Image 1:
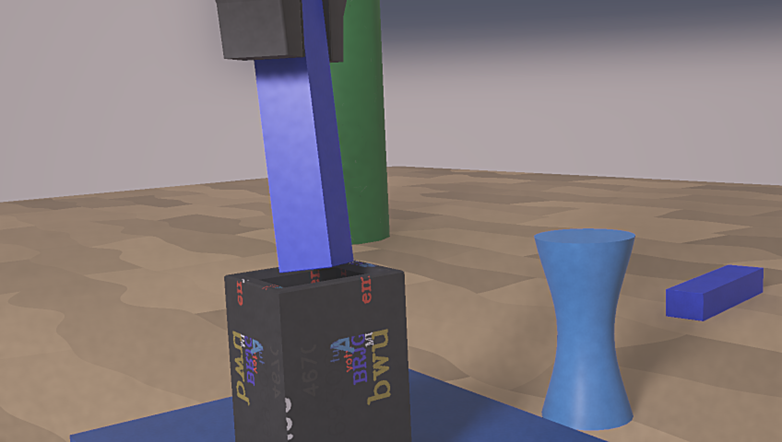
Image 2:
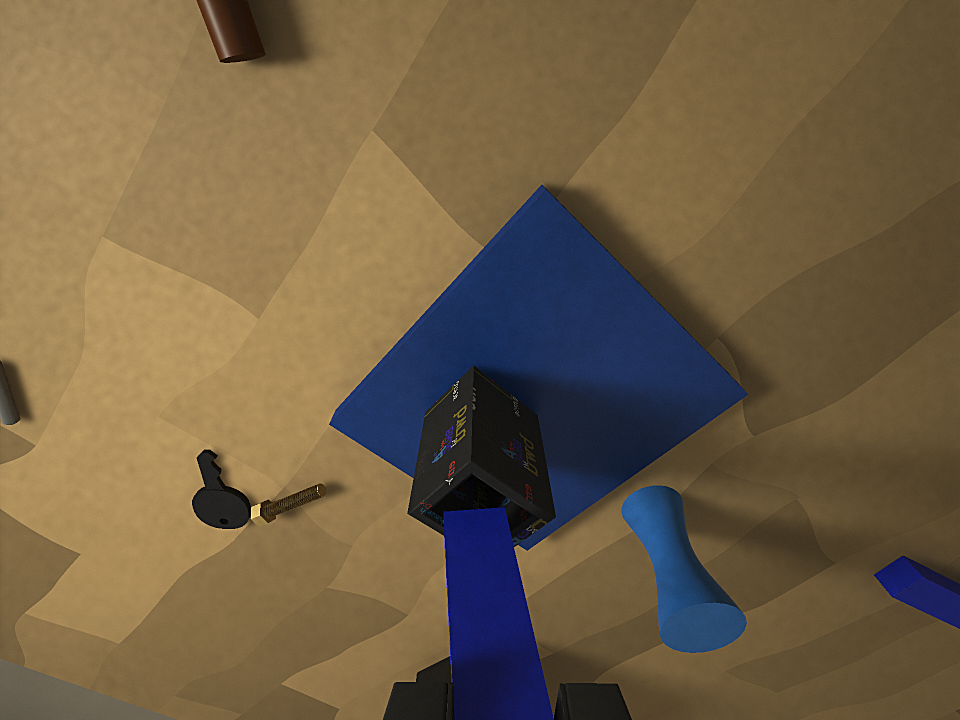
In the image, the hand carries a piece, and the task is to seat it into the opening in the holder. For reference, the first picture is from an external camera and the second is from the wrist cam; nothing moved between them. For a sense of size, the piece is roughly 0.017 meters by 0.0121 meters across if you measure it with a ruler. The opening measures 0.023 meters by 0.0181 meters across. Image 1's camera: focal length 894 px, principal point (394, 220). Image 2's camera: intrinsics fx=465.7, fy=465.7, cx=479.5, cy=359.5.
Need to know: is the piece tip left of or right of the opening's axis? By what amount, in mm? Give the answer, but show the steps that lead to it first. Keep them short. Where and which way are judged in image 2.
Leading end at (474, 526), opening at (481, 516)
Gap along the axis ≈ 1.7 mm
Pushed straight in, it lands at (474, 521)
Its miss has a component of 7.5 px left
Scale that way ≈ 3.53 px/mm
Offset = 7.5 / 3.53 = 2.1 mm
So: left, 2.1 mm
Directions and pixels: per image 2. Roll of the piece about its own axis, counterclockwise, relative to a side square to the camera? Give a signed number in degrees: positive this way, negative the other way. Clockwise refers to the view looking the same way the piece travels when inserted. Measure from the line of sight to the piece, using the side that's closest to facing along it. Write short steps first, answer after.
Across its leading end, its midline runs from (443, 528) to (504, 523)
Square to the camera, that would run from (444, 530) to (504, 521)
So it's rolled about 6° clockwise
So: -6
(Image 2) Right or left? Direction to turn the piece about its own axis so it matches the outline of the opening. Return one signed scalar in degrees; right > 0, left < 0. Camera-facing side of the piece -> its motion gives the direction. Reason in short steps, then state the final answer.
Across its leading end, its midline runs from (443, 528) to (504, 523)
Matched to the opening, that would run from (451, 511) to (496, 539)
So it's rolled about 42° left
So: 42
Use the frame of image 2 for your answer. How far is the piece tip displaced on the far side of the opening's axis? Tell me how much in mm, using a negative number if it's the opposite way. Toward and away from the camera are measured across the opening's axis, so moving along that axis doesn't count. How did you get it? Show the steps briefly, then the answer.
Image 2: leading end at (474, 526), opening at (481, 516)
Image 1: leading end at (318, 267), opening at (313, 272)
Let g be the gap along the axis, d the offset away from image 2's camera, and s the offset to the right in image 2
s ≈ -2.1 mm
In image 2 it looks 2.5 mm out along the axis: 0.74 g + 0.67 d + 0.01 s = 2.5
In image 1 it looks 1.2 mm out along the axis: 0.98 g - 0.06 d + 0.17 s = 1.2
Solving: g = 1.7 mm, d = 1.9 mm
So: 1.9
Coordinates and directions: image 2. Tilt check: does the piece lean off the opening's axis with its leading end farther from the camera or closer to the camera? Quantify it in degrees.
farther, 6°
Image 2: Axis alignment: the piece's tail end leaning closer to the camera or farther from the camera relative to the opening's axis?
closer
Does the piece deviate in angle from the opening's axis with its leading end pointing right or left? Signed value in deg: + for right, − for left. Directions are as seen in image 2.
-6
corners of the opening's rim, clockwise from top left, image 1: (250, 274), (335, 261), (376, 270), (287, 285)
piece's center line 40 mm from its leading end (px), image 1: (296, 92)
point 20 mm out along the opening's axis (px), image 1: (308, 186)
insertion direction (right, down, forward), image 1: [0.04, 0.99, 0.13]
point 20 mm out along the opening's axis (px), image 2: (481, 580)
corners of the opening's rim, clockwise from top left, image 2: (429, 514), (472, 478), (533, 519), (490, 551)
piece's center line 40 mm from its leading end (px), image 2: (493, 667)
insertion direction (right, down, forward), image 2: [0.00, -0.49, 0.87]
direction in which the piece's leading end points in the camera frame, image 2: [-0.11, -0.39, 0.91]
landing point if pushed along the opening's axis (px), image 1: (318, 274)
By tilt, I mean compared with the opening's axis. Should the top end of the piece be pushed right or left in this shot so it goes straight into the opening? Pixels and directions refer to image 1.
Right.
